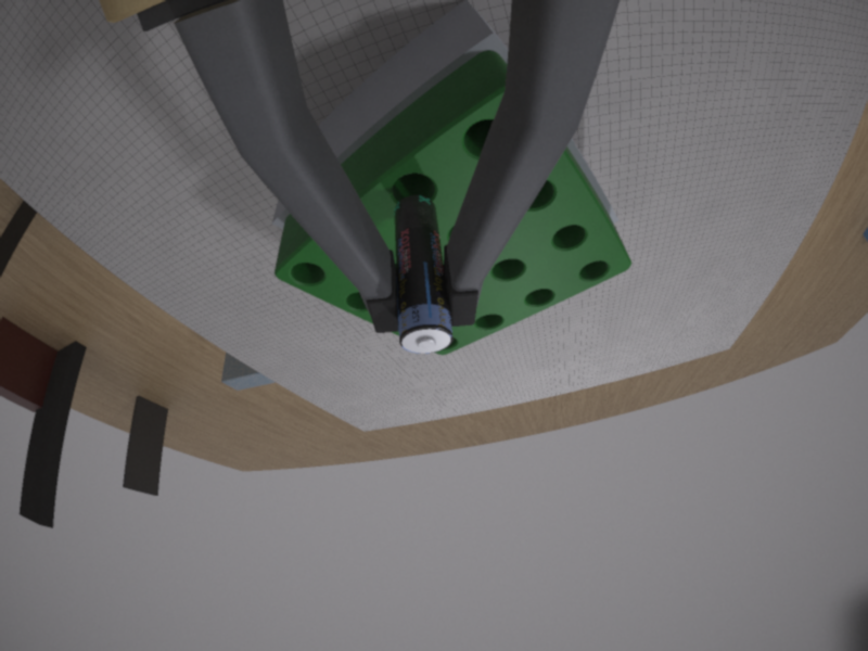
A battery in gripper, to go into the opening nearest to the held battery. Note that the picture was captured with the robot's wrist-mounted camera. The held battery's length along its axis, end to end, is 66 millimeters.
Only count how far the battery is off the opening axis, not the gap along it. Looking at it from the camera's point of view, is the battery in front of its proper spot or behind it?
behind
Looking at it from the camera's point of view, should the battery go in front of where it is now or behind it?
front
